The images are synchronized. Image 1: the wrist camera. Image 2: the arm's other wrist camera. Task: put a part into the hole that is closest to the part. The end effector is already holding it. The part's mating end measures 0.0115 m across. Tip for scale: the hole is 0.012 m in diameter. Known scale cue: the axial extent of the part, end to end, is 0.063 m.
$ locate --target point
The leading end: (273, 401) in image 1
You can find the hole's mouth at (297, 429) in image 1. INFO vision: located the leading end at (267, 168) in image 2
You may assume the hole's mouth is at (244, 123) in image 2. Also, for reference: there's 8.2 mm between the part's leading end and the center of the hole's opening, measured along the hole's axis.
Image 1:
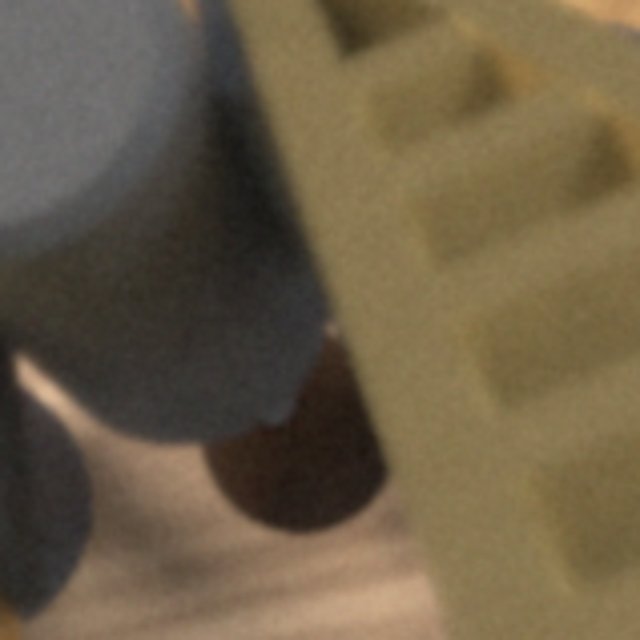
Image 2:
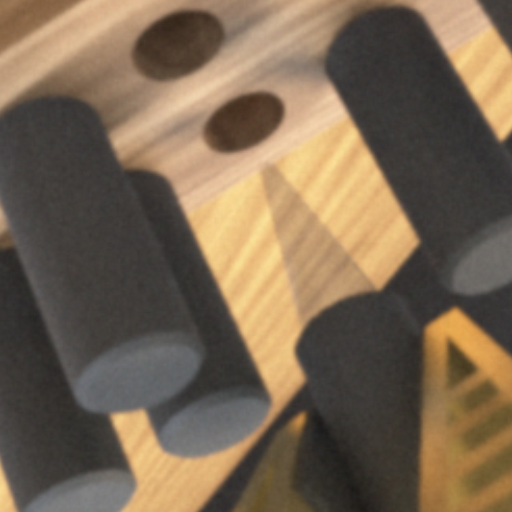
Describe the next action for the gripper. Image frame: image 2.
It's lined up and straight, so slide it straight in.
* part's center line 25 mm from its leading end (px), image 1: (185, 295)
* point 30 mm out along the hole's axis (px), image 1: (197, 310)
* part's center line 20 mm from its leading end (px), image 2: (328, 287)
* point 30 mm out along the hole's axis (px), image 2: (334, 298)
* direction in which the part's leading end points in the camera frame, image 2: [-0.42, -0.79, 0.44]
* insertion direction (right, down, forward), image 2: [-0.42, -0.79, 0.44]
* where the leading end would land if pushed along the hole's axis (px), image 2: (244, 122)
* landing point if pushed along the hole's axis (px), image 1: (298, 430)
